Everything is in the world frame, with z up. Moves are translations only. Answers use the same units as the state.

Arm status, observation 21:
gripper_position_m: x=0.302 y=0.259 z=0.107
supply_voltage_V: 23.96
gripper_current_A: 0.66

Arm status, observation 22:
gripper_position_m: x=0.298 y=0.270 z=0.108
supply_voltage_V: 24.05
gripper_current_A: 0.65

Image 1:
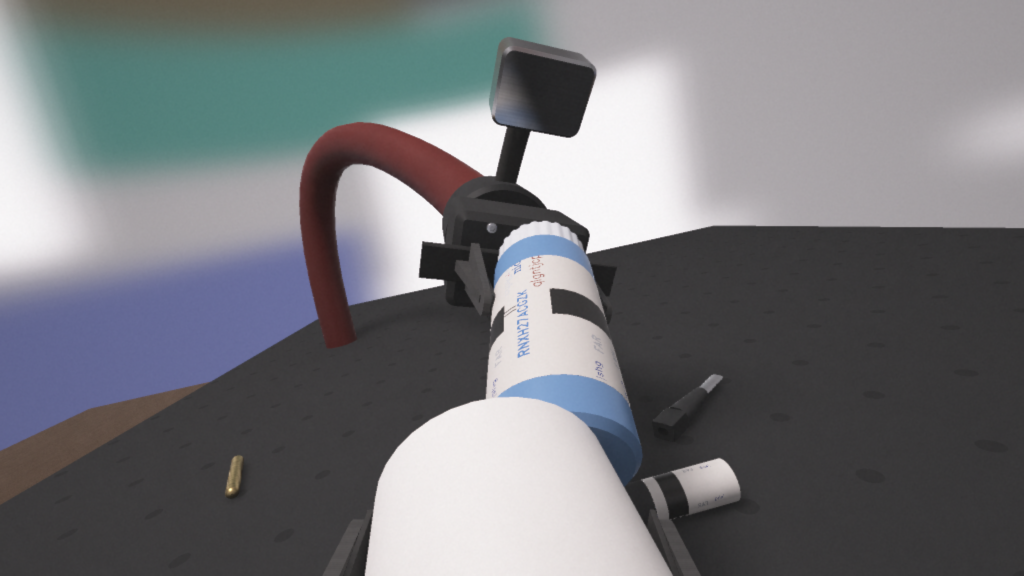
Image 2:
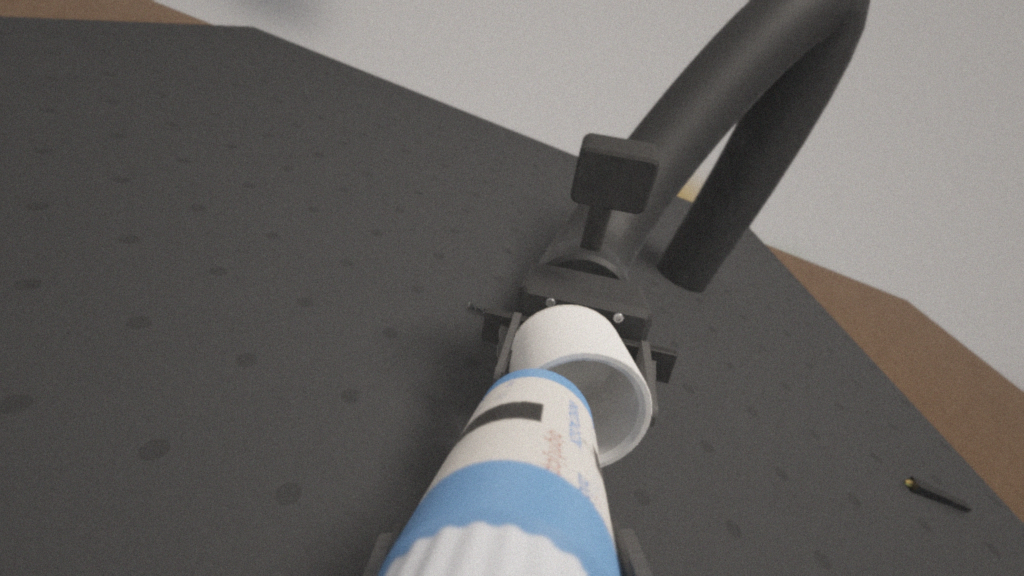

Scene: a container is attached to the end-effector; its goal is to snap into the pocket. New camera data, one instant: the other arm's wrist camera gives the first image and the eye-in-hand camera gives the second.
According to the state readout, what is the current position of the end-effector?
x=0.298 y=0.270 z=0.108
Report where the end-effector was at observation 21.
x=0.302 y=0.259 z=0.107
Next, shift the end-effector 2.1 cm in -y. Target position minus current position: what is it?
x=0.000 y=-0.021 z=0.000
